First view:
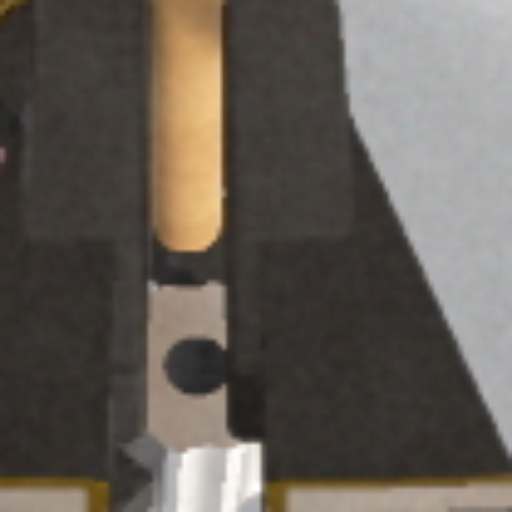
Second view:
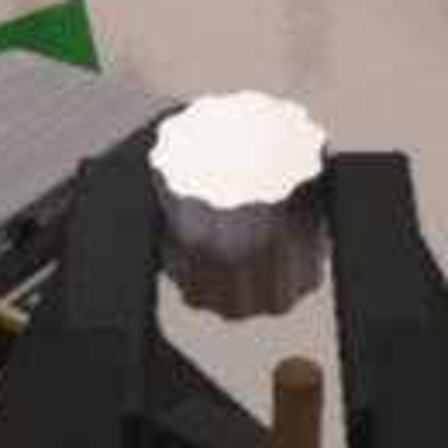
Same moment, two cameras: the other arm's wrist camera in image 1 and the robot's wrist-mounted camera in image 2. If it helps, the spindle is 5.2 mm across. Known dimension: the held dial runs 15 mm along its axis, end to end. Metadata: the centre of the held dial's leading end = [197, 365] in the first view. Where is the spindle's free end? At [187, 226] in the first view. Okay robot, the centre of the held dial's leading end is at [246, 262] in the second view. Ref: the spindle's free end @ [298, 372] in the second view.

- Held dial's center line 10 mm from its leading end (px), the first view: [193, 417]
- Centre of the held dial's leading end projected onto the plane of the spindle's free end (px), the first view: [198, 308]
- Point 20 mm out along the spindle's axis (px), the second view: [300, 226]
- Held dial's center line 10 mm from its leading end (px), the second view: [241, 185]
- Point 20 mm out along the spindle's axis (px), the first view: [187, 339]
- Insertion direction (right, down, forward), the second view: [0.02, 0.85, 0.52]
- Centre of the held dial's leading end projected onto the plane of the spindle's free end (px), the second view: [247, 332]
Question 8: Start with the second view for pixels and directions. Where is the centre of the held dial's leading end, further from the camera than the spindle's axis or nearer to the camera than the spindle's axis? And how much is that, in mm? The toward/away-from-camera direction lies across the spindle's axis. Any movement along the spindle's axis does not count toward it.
Further, 5.3 mm
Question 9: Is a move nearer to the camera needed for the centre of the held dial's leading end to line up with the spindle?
Yes
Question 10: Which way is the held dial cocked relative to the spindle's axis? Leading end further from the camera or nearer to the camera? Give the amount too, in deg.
Further, 1°
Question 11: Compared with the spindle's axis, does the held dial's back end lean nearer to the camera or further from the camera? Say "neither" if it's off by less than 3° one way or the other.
neither
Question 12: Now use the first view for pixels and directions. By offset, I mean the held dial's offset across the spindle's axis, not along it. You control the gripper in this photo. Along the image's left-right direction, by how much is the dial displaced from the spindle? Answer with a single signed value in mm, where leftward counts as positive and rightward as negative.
-0.9 mm
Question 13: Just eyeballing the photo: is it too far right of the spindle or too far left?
It's too far right.
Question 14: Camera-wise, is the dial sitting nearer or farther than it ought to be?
nearer
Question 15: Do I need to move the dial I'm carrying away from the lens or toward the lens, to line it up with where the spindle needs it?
I need to move it away from the lens.
